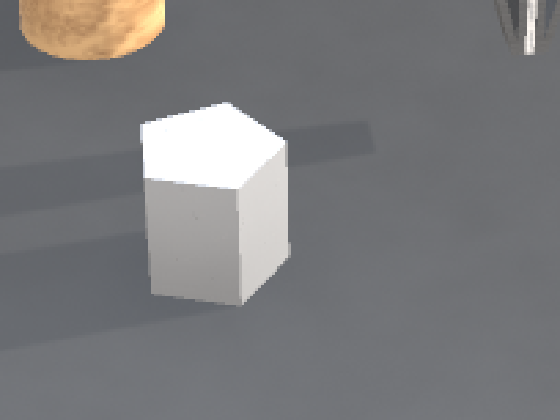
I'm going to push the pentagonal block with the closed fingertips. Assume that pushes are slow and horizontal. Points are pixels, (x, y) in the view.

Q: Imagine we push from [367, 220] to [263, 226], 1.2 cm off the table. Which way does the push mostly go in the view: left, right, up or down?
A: left

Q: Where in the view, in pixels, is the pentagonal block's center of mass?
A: [209, 205]

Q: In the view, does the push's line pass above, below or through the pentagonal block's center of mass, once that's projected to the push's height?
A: Through it

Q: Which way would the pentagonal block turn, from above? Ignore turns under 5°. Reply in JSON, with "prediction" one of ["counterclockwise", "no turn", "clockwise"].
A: {"prediction": "no turn"}
